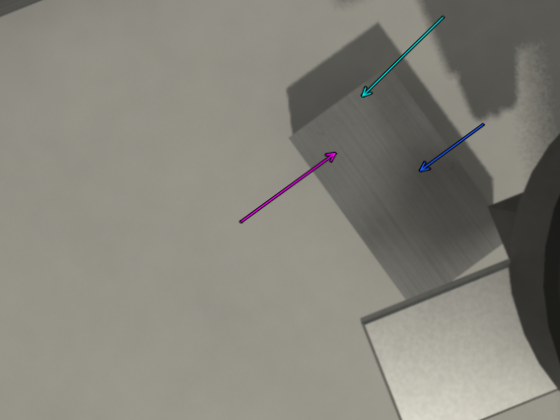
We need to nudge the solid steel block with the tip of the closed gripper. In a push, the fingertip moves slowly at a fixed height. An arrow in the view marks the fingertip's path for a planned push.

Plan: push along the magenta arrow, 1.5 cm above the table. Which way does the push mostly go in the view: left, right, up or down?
right

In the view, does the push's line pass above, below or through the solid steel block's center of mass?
Above it

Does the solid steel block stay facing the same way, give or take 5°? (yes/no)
no
